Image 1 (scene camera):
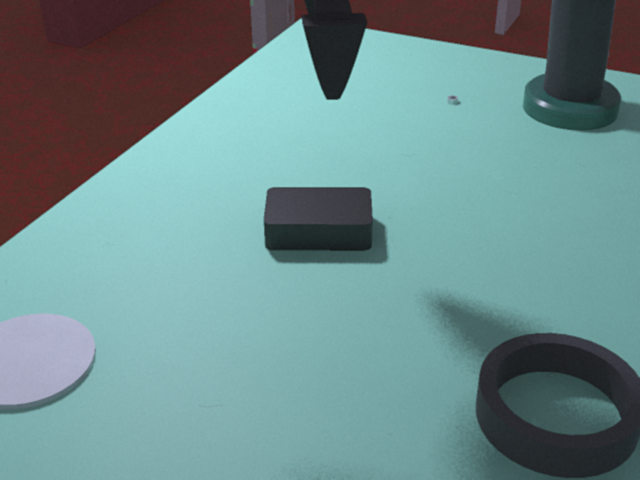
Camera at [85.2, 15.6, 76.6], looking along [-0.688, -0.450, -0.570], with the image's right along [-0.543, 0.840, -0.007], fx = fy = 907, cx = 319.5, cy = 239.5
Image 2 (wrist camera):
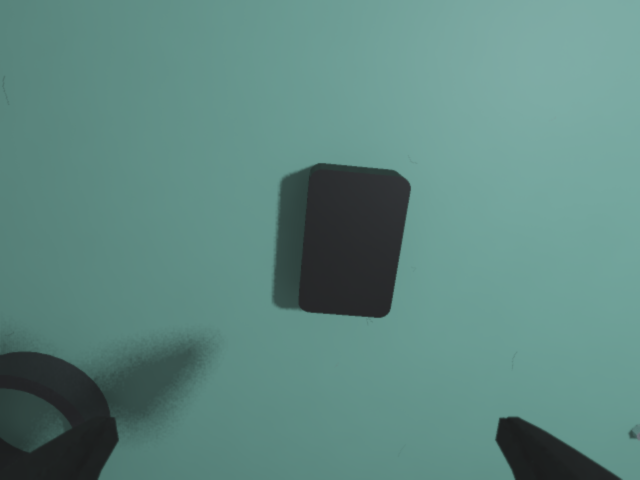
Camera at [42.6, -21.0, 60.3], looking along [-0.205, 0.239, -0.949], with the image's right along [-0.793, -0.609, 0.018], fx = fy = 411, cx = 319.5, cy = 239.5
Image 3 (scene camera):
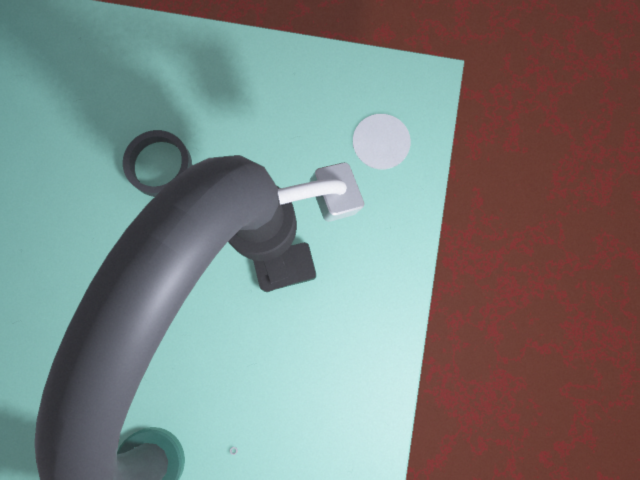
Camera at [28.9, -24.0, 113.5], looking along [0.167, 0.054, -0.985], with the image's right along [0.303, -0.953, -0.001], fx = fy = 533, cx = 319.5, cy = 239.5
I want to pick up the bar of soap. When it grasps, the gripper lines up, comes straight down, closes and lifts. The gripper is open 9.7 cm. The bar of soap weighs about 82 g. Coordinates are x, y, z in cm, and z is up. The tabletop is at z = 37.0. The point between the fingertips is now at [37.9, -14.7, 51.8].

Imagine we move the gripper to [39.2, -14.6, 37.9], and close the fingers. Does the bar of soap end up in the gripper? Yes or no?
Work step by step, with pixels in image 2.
Open fingertips: [205, 234] and [376, 236]
Their height above the table: 0.9 cm
Way in: a finger hits the bar of soap at [380, 238].
Answer: No

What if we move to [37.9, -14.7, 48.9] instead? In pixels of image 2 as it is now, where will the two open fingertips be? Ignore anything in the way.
[158, 359] and [458, 360]

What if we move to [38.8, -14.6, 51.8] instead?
[83, 411] and [469, 411]
